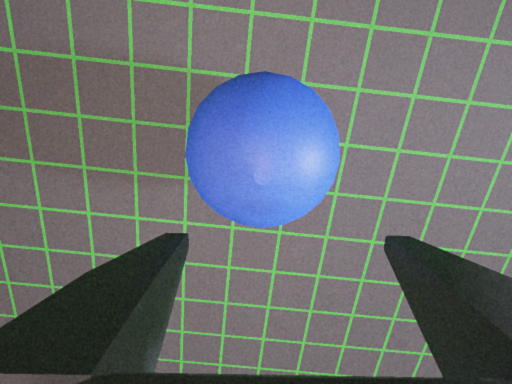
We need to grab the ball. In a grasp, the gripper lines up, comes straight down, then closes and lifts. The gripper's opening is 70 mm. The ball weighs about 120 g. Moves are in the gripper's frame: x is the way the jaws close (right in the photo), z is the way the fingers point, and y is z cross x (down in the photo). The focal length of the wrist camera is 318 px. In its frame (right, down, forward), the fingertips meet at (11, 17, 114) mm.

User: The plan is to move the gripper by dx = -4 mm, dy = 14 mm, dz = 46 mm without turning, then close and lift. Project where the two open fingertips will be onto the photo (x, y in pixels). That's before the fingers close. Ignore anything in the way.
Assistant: (201, 217) and (339, 219)

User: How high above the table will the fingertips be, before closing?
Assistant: 40 mm

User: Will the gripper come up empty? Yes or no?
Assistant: Yes
